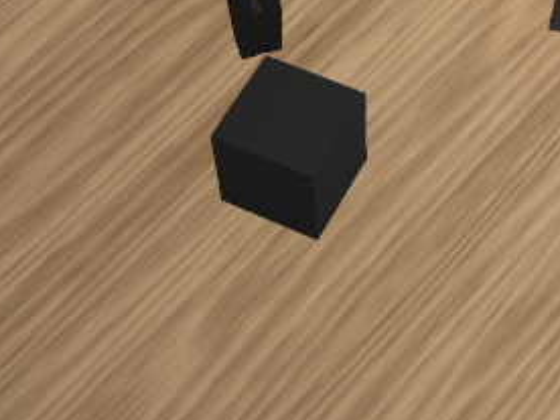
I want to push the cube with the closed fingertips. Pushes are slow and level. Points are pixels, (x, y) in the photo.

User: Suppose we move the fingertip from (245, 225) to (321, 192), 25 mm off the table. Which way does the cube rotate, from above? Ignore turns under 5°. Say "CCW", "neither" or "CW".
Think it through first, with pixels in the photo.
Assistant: In the photo, it goes mostly right.
The center of mass is at (291, 148).
The push's line passes below the center of mass.
Pushing right, below the center of mass, turns it counterclockwise.
Answer: CCW
